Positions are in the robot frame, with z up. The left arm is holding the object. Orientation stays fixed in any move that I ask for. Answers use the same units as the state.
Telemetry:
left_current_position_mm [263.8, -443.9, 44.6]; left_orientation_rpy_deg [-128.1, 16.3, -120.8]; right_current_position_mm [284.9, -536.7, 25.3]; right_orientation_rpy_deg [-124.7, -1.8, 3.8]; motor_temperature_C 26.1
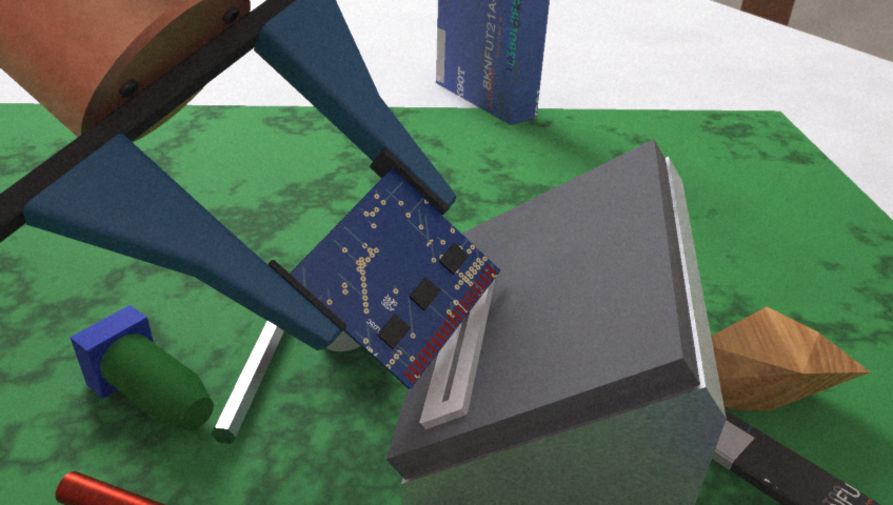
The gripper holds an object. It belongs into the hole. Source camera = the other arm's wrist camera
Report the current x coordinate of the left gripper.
263.8 mm
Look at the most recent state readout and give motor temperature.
26.1 C
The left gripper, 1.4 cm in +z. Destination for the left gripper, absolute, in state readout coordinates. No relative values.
[263.8, -443.9, 58.6]
